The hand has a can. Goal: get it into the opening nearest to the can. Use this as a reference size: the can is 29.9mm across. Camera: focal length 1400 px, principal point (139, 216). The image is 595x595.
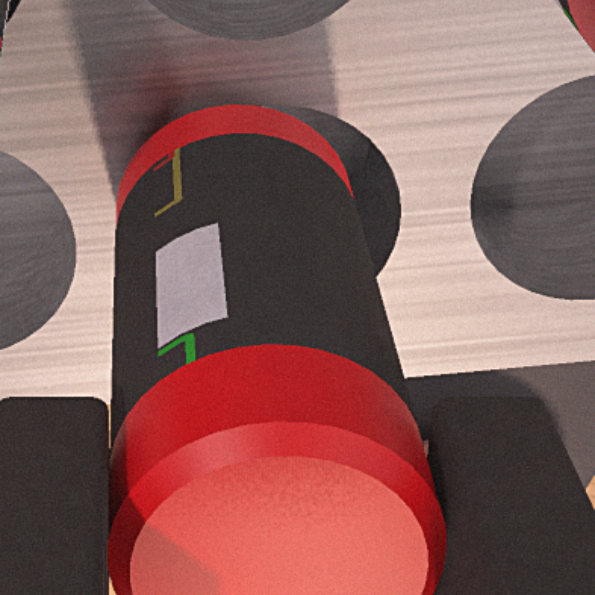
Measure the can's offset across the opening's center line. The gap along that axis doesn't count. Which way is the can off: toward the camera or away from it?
Toward the camera, 5 mm.

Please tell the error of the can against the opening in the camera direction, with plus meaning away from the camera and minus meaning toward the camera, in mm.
-5 mm

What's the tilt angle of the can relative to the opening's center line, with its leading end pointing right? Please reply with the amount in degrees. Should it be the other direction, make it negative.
+1
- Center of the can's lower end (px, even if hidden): (232, 204)
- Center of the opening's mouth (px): (272, 222)
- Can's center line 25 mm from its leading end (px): (246, 312)
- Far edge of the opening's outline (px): (290, 326)
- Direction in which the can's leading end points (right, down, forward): [0.00, -0.49, 0.87]
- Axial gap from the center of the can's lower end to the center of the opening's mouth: 2 mm
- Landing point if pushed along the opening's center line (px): (231, 195)
